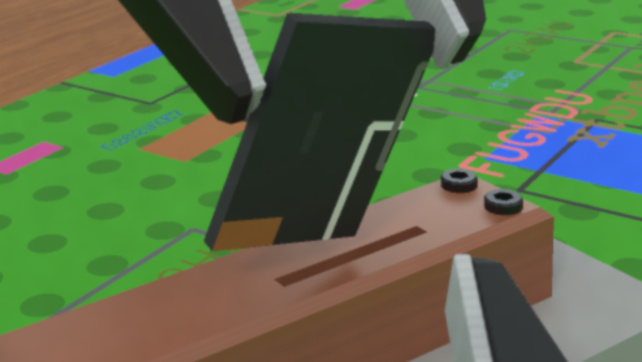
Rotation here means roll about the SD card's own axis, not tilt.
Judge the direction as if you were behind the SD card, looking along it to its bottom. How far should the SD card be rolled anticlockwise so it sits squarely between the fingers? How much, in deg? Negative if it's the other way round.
-11

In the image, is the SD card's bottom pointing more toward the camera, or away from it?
away
